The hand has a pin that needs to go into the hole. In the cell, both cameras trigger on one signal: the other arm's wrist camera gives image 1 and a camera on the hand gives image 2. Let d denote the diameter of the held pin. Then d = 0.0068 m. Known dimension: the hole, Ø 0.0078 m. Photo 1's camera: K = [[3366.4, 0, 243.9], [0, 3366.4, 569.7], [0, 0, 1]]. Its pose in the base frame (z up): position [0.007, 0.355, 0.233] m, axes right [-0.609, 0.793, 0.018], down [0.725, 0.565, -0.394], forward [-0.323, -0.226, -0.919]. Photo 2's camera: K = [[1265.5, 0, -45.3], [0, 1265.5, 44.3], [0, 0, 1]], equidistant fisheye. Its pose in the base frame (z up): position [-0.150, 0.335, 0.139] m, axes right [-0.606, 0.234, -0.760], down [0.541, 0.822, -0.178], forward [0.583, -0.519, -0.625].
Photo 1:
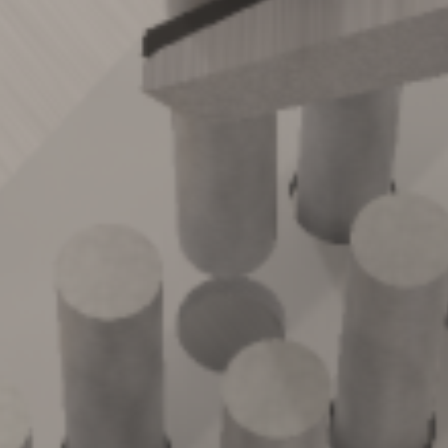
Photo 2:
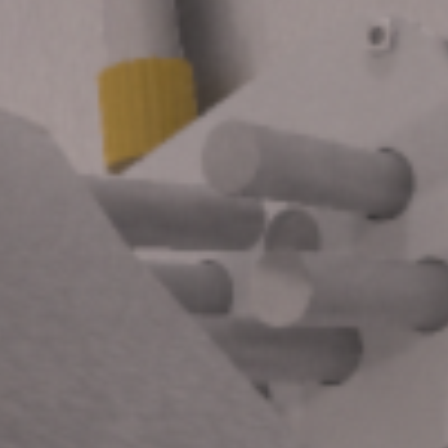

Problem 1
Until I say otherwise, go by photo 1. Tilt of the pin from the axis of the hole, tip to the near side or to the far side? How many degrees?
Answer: 3.5 degrees to the far side
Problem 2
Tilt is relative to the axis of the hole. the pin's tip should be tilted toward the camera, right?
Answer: yes
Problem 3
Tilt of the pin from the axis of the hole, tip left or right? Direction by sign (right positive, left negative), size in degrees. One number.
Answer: 1.3
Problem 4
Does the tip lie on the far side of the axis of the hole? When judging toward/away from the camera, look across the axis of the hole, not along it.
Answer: yes
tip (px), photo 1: (227, 233)
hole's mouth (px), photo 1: (231, 324)
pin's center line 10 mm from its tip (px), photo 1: (225, 167)
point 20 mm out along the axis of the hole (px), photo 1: (236, 183)
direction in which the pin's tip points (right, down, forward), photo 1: [0.00, 0.34, 0.94]
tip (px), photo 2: (241, 219)
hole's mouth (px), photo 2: (291, 242)
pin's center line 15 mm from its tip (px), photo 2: (143, 214)
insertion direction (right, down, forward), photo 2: [0.76, 0.18, 0.62]
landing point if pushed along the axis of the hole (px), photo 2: (294, 226)
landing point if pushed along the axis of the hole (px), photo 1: (225, 301)
